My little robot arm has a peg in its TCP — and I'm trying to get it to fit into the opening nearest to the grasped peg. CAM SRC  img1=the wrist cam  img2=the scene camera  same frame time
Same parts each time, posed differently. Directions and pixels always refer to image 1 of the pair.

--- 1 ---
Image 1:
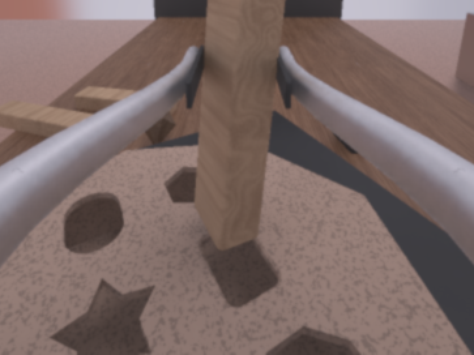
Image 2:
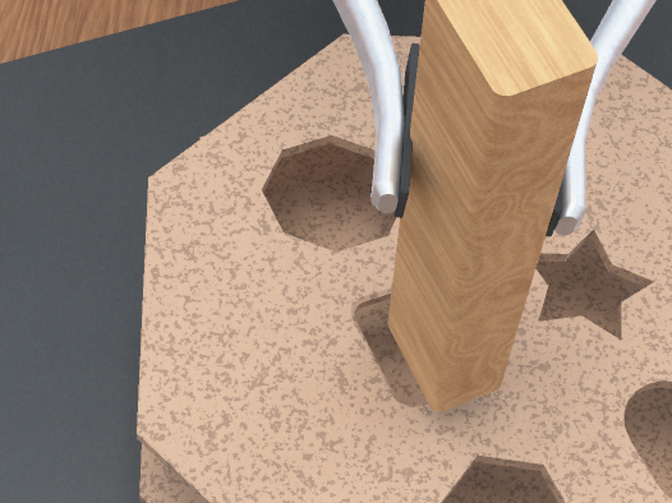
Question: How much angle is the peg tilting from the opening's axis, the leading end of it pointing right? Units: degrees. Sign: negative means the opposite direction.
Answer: -5

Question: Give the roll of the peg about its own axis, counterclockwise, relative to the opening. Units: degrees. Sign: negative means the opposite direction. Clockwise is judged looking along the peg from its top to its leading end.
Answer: -1

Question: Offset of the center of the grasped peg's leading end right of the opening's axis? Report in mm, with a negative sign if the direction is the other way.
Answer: -5.0

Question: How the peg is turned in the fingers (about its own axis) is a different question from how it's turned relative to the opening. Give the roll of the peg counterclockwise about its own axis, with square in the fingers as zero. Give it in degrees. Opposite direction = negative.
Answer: 29
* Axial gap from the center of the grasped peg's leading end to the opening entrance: 10.6 mm

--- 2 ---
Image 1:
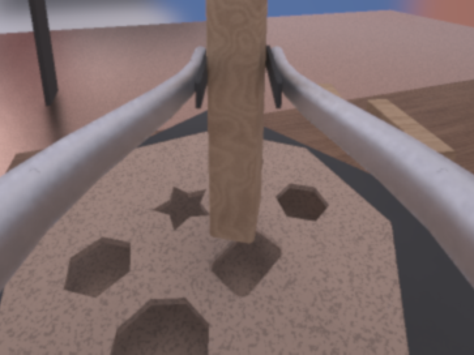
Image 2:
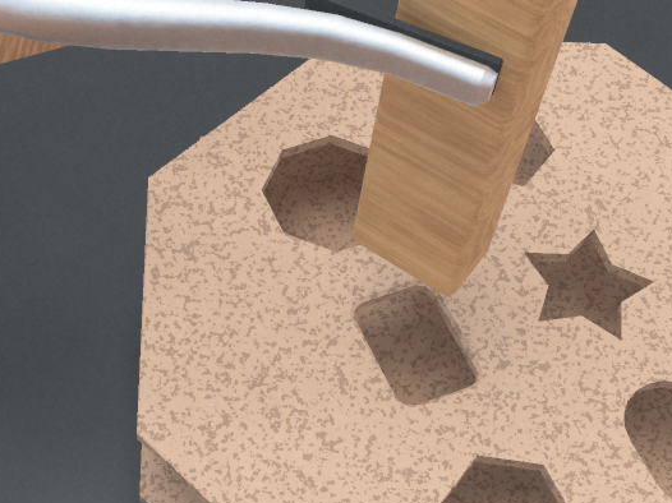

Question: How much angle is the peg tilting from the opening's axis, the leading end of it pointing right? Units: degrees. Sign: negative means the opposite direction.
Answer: 0

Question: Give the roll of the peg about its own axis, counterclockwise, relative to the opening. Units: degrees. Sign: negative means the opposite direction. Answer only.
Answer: 32

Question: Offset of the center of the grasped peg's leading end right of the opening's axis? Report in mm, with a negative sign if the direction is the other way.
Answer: -4.7

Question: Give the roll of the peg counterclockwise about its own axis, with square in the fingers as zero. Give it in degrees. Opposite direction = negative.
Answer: -11
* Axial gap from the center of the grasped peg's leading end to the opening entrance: 31.3 mm

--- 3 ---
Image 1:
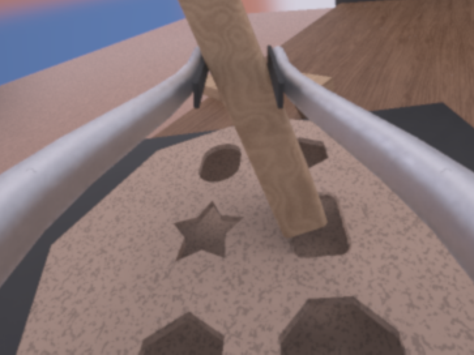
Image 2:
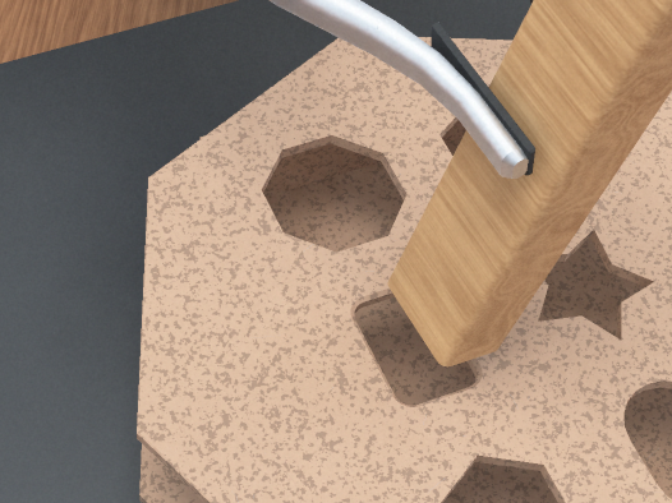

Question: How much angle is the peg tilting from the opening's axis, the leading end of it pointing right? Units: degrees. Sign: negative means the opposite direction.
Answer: 12

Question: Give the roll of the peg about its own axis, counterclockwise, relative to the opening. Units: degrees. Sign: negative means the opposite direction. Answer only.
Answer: 4

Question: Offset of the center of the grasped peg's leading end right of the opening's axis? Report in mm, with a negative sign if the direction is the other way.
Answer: -5.7

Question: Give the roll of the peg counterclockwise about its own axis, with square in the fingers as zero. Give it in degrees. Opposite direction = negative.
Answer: 0
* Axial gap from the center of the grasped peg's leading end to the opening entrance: 8.7 mm

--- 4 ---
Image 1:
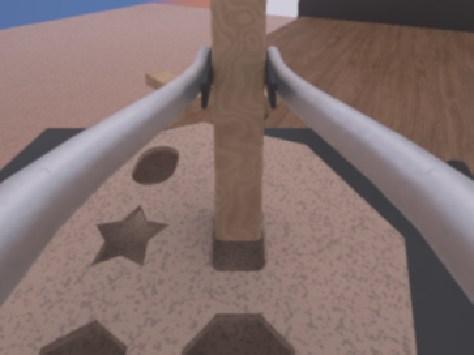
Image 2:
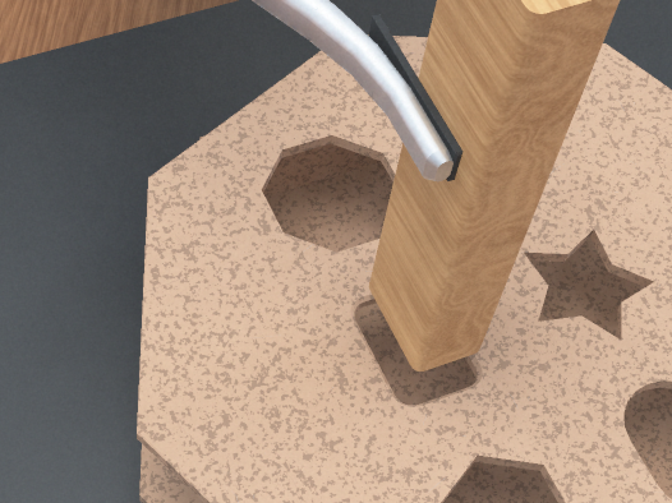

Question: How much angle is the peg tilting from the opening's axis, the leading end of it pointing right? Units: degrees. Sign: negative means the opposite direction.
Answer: 0

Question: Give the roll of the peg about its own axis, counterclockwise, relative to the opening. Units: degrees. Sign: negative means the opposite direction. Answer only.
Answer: 0

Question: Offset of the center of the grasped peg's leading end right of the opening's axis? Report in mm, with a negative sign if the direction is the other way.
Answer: 0.0

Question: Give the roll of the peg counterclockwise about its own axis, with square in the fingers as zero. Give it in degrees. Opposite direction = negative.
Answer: 0
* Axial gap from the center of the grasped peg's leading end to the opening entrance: 11.8 mm

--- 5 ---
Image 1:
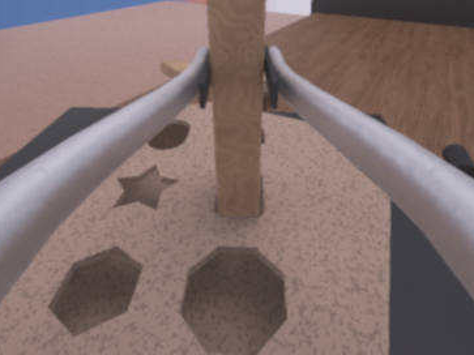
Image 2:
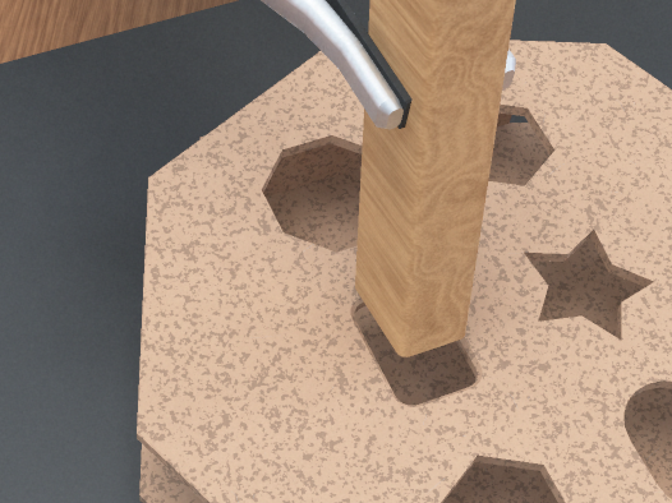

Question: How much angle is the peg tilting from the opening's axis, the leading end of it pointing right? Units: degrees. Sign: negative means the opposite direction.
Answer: 0

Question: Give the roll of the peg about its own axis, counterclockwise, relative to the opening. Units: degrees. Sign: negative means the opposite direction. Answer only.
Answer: 0

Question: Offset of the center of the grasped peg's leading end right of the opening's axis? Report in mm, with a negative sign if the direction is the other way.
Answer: -0.4

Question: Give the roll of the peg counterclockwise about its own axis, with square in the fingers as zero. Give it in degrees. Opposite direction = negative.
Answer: -3
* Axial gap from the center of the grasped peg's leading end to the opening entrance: 5.6 mm

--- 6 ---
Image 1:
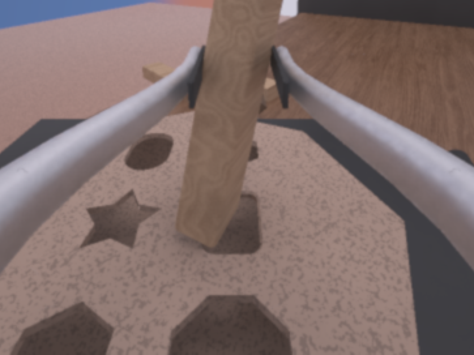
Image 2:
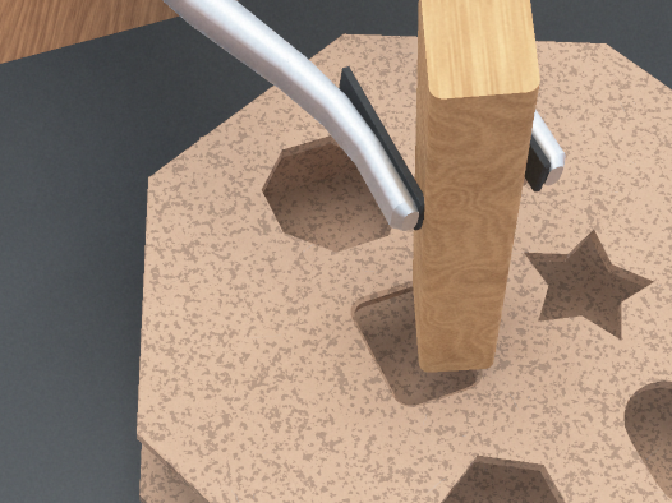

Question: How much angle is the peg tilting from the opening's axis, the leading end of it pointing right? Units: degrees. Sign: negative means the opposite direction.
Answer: -11

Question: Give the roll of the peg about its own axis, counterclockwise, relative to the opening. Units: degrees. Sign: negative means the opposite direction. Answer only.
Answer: -21

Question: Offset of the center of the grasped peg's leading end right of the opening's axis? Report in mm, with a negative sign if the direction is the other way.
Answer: -10.0

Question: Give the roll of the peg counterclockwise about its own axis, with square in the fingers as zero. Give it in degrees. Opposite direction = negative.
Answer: -21
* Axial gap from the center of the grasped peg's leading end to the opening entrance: 2.8 mm
